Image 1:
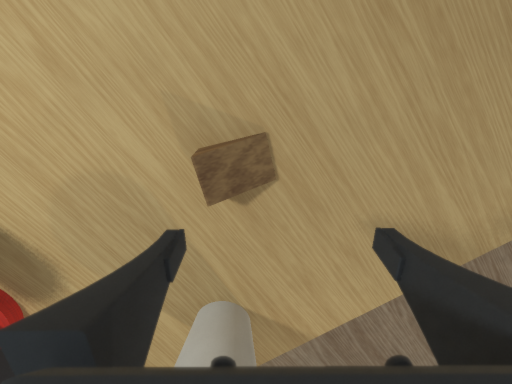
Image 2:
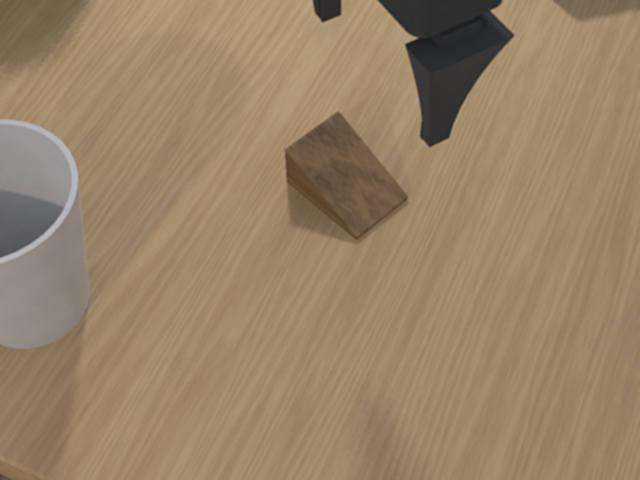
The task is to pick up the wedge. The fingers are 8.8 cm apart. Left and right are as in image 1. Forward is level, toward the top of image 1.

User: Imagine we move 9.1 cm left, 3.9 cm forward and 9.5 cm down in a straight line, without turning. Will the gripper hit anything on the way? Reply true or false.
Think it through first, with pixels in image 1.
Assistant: Path of the gripper's tip: (279, 238) to (149, 123)
Height above the table: 12.3 cm to 2.8 cm
Nothing is in the way.
Answer: false
